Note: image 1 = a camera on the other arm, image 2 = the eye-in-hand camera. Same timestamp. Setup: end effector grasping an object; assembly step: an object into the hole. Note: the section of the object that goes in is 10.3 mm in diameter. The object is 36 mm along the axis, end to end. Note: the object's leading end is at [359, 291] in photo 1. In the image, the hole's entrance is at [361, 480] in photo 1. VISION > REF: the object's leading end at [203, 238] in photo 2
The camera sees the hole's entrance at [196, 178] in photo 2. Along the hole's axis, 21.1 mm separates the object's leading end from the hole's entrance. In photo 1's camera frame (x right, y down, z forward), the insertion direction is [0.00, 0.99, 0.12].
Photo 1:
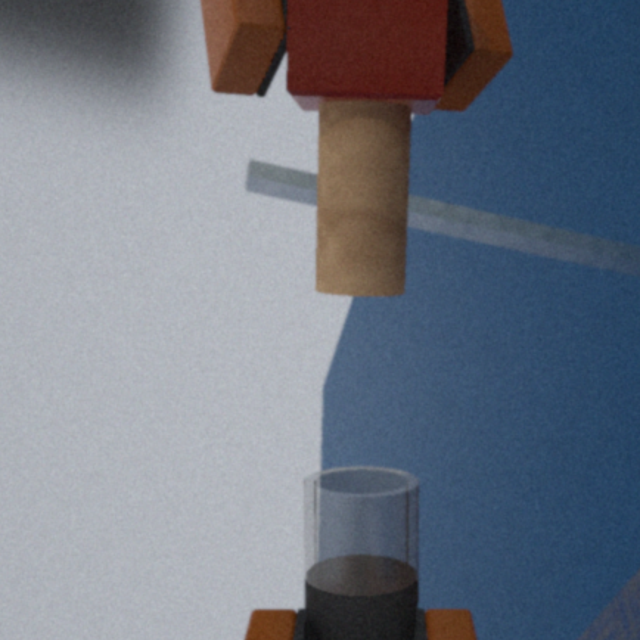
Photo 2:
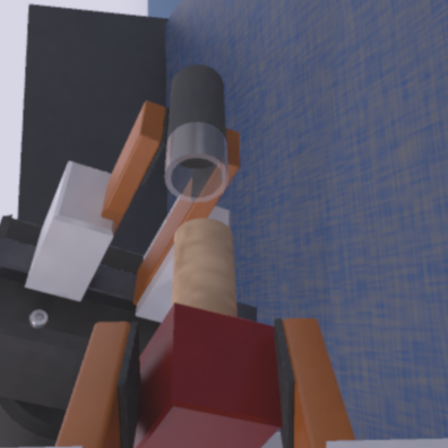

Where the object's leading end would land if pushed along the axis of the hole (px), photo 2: [203, 163]
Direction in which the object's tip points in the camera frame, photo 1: [-0.03, 0.98, 0.18]
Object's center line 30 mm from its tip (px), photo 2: [205, 401]
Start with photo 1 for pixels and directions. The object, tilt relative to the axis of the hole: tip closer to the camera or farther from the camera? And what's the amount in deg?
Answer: Farther, 4°
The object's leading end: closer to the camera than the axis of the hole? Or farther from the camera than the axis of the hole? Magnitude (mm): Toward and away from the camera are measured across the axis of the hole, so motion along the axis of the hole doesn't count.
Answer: Farther, 4 mm
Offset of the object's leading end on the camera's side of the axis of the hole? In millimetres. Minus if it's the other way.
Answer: -4
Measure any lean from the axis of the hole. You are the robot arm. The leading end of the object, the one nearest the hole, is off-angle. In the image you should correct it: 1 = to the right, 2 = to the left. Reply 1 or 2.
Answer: 1
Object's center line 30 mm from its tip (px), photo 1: [368, 15]
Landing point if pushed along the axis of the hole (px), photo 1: [360, 471]
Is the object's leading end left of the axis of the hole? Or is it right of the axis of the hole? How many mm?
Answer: 0 mm
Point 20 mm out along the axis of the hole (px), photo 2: [195, 249]
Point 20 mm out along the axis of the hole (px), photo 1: [361, 303]
